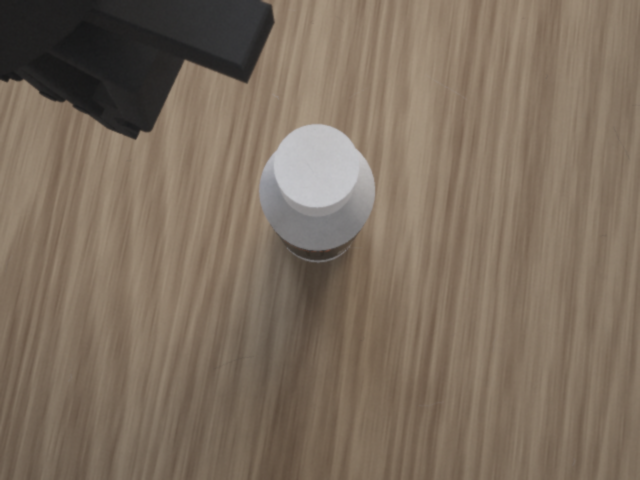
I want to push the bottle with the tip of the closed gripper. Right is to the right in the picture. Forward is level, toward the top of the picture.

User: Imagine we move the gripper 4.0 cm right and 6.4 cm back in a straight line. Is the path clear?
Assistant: Yes
